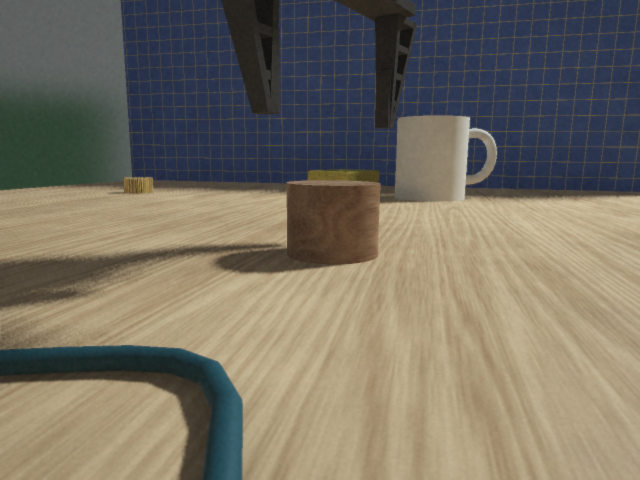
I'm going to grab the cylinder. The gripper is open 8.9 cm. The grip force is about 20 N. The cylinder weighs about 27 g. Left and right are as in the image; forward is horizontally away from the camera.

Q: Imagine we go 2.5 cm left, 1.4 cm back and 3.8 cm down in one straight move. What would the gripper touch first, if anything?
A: Nothing
